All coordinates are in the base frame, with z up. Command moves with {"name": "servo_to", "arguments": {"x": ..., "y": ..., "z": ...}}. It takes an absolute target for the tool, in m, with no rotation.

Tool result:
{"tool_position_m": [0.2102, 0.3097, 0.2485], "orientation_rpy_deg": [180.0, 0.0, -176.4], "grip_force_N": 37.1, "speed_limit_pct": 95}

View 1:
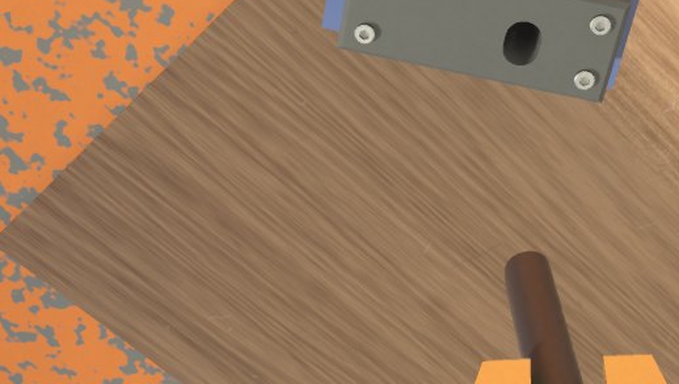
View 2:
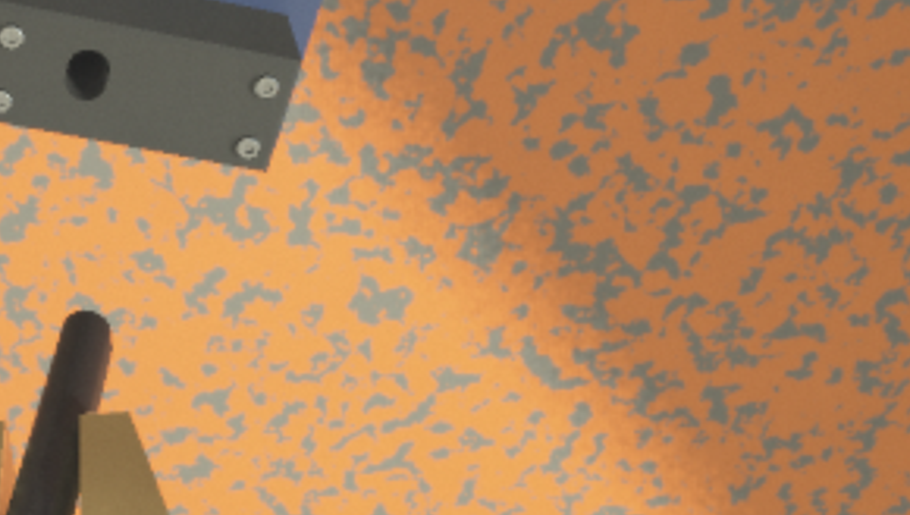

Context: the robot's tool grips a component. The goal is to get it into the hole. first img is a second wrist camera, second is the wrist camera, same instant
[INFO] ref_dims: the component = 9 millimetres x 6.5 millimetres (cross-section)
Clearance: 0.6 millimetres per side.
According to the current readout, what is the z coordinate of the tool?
0.2485 m

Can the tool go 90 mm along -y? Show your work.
Now at [0.2102, 0.3097, 0.2485]
Move by [0.0000, -0.0900, 0.0000]
x: 0.2102 + 0.0000 = 0.2102
y: 0.3097 - 0.0900 = 0.2197
z: 0.2485 + 0.0000 = 0.2485
Final answer: {"name": "servo_to", "arguments": {"x": 0.2102, "y": 0.2197, "z": 0.2485}}

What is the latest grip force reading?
37.1 N
